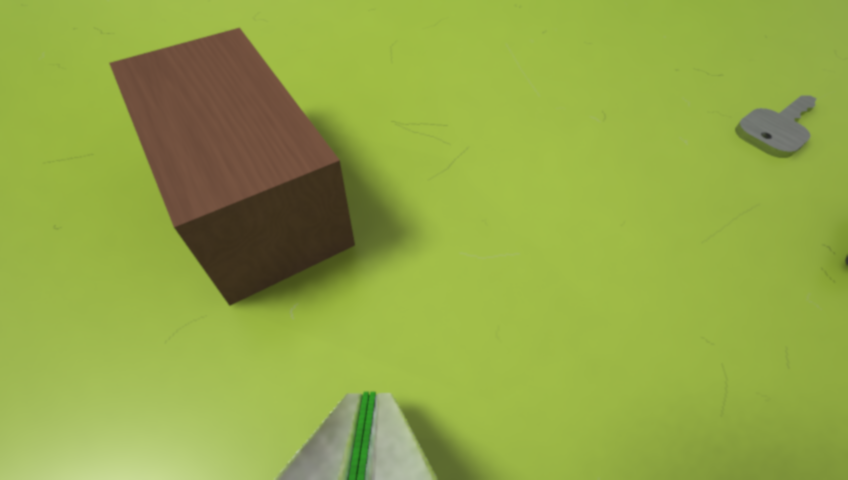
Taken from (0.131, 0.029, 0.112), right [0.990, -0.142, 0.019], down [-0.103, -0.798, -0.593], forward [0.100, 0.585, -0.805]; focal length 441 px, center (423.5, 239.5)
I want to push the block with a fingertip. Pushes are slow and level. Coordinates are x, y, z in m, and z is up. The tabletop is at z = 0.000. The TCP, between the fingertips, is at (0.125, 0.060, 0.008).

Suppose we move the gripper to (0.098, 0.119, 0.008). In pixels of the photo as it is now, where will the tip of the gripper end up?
(265, 216)

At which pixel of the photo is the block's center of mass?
(235, 156)

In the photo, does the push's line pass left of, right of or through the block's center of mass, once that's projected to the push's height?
Through it

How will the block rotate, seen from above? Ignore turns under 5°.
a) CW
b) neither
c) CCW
b
